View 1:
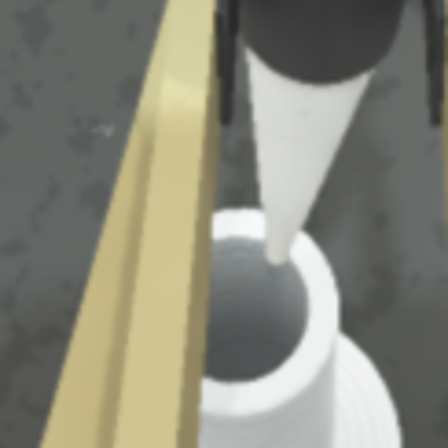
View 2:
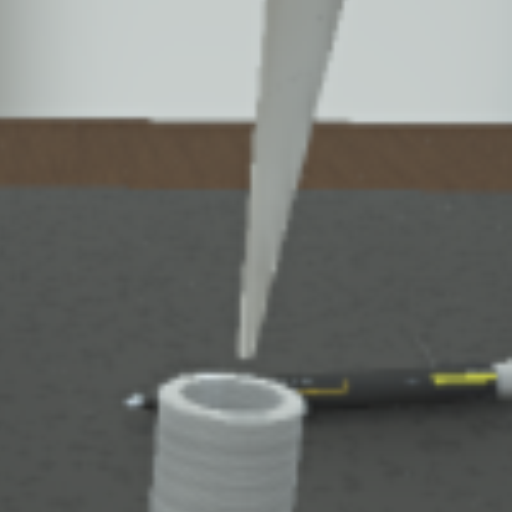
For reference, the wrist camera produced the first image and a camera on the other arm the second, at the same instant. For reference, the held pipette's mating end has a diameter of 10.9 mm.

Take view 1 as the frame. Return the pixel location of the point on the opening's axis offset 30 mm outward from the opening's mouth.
(223, 197)

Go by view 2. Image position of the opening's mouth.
(232, 395)

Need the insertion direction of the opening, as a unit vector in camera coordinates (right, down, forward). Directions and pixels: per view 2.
[-0.07, 0.94, 0.33]

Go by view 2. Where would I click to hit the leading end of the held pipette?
(244, 356)

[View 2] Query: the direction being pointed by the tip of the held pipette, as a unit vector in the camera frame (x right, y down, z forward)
[-0.14, 0.94, 0.30]

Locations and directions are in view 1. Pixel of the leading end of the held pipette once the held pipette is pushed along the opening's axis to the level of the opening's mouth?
(278, 266)

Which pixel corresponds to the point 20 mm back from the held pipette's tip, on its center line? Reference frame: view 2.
(268, 214)

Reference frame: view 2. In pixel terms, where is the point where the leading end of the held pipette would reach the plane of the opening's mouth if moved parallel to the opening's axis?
(242, 383)

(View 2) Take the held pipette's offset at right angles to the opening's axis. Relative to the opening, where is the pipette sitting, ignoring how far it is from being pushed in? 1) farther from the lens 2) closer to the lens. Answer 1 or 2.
1

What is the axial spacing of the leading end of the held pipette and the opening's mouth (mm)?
4.0

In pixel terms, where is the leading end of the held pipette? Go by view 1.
(277, 252)

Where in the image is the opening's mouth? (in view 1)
(236, 307)

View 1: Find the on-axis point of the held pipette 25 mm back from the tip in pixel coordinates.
(293, 155)

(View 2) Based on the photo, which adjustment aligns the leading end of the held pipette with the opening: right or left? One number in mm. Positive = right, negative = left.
-1.2

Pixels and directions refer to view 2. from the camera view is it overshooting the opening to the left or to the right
to the right

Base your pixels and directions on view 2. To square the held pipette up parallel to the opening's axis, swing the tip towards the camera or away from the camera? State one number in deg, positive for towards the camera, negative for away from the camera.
-2

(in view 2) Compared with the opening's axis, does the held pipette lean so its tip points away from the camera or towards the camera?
towards

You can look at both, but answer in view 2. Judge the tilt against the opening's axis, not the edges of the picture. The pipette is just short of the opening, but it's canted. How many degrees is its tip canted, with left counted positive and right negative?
+4°
